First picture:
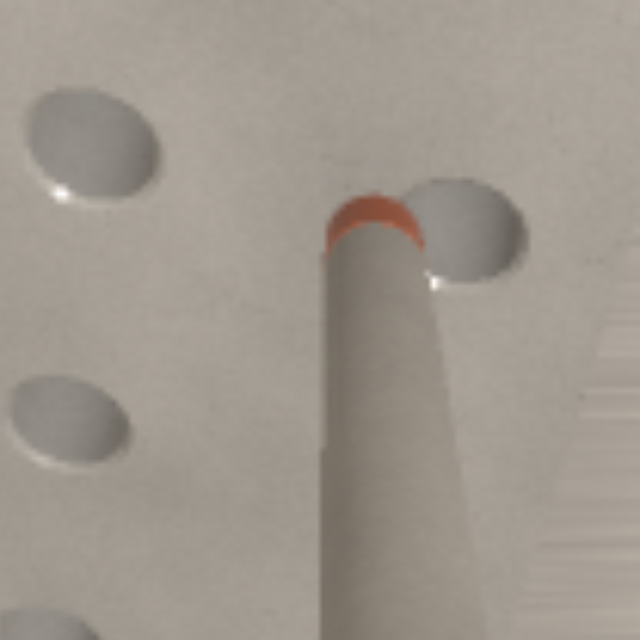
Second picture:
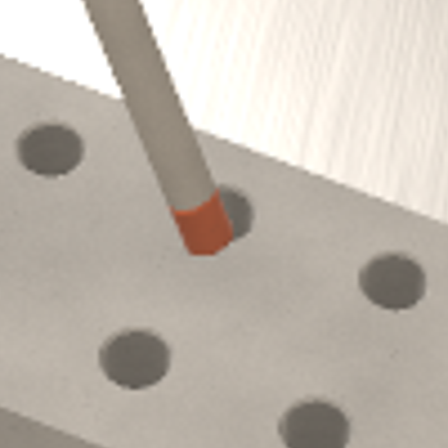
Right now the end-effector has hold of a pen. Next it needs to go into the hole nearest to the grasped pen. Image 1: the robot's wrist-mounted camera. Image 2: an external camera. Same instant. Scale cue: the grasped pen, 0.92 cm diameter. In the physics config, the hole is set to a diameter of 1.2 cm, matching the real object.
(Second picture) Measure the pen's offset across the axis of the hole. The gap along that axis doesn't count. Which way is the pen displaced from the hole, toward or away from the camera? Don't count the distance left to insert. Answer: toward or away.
toward
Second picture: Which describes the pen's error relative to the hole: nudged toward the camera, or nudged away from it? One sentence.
It's nudged toward the camera.
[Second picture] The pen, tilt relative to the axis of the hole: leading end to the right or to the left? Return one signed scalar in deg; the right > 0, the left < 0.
+19
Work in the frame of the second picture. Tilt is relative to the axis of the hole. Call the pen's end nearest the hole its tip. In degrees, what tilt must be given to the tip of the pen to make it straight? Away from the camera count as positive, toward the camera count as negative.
+14°
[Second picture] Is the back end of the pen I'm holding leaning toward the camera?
No.
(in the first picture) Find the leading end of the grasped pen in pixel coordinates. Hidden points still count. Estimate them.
(373, 240)
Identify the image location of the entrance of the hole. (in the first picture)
(458, 236)
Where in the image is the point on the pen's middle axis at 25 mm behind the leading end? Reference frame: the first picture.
(379, 311)
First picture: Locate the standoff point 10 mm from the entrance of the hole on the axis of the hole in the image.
(447, 300)
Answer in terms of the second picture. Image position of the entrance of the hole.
(221, 213)
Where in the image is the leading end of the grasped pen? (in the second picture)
(211, 242)
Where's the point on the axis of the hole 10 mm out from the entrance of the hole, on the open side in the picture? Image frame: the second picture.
(223, 181)
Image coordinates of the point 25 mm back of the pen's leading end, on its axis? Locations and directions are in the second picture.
(168, 140)
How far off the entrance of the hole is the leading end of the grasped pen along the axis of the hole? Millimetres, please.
1.6 mm
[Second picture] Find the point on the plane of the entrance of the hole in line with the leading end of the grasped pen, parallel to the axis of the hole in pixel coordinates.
(210, 247)
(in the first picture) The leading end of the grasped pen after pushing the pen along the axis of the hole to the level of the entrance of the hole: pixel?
(376, 230)
